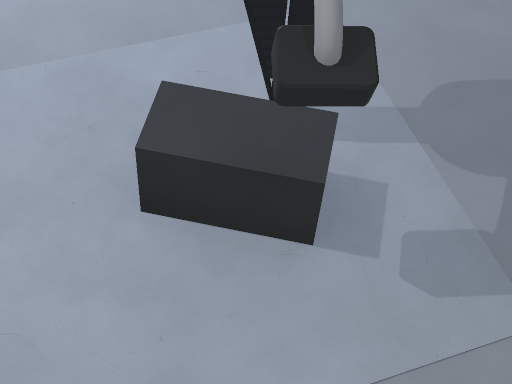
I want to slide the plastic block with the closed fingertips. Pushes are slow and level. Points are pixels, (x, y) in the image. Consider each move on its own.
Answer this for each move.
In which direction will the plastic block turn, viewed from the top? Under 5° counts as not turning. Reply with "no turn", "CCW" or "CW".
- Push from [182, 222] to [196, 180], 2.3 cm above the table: CW
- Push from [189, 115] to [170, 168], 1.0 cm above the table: CCW
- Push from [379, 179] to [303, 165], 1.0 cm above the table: CCW
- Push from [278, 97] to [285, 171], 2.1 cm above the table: CW
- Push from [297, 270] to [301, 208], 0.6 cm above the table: CCW
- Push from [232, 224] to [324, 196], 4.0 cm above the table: CCW
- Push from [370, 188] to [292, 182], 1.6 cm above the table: no turn
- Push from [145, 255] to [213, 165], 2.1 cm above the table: CW
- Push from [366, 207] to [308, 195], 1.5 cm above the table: no turn
